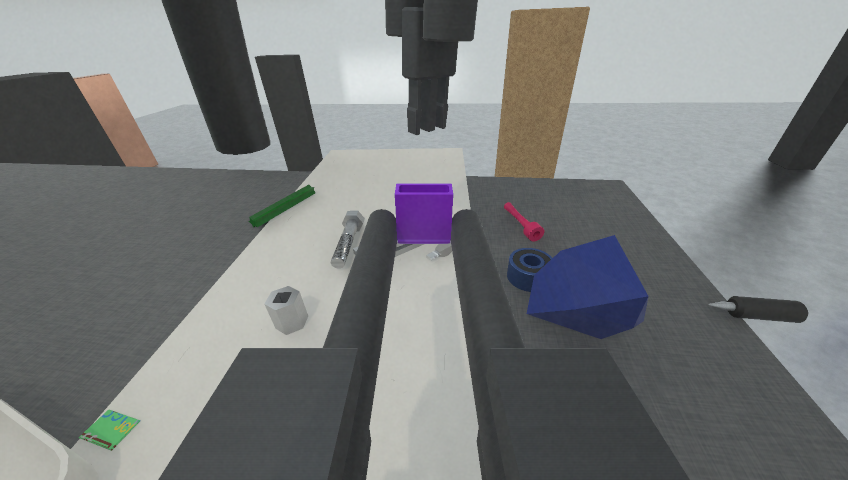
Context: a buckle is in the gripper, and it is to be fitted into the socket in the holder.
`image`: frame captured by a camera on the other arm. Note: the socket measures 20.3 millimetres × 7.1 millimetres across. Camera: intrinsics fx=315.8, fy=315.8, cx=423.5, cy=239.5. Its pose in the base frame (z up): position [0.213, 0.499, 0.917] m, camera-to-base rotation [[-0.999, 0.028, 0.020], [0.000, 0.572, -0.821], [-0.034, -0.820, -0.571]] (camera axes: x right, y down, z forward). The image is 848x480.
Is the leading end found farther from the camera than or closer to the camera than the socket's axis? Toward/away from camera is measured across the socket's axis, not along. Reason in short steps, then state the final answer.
Leading end at (427, 130), socket at (423, 188)
Gap along the axis ≈ 16.9 mm
Pushed straight in, it lands at (426, 167)
Its miss has a component of 21.1 px farther from the camera
Scale that way ≈ 0.96 px/mm
Offset = 21.1 / 0.96 = 22.0 mm
So: Farther

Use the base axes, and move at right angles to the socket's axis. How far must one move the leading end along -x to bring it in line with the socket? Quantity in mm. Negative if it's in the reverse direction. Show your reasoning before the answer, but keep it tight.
Move right ≈ -1.3 mm, along [-1.00, 0.01, -0.03]
Move farther from the camera ≈ -22.1 mm, along [-0.01, -1.00, 0.01]
x: -1.3 × -1.0 + -22.1 × -0.01 = 1.5 mm
So: -1.5

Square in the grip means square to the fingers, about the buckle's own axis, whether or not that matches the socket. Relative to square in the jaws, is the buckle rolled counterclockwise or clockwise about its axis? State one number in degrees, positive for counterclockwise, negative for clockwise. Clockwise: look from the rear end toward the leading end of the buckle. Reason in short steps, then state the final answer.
Across its leading end, its midline runs from (412, 133) to (441, 126)
Square in the fingers, that would run from (412, 133) to (441, 126)
So it's rolled about 0°
So: 0

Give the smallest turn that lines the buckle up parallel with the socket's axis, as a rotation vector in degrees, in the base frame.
[0, 2, 0]

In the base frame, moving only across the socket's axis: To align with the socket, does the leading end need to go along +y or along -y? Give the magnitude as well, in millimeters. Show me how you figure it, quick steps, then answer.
Move right ≈ -1.3 mm, along [-1.00, 0.01, -0.03]
Move farther from the camera ≈ -22.1 mm, along [-0.01, -1.00, 0.01]
y: -1.3 × 0.01 + -22.1 × -1.0 = 22.1 mm
So: +y, 22.1 mm

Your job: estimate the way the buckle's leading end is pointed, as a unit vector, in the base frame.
[0.07, -0.01, -1.00]

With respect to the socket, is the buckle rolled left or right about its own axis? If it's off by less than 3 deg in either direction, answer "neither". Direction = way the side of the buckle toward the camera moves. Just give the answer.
Right
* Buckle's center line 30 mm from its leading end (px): (430, 49)
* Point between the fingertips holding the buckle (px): (428, 38)
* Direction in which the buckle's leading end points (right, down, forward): [-0.04, 0.81, 0.58]
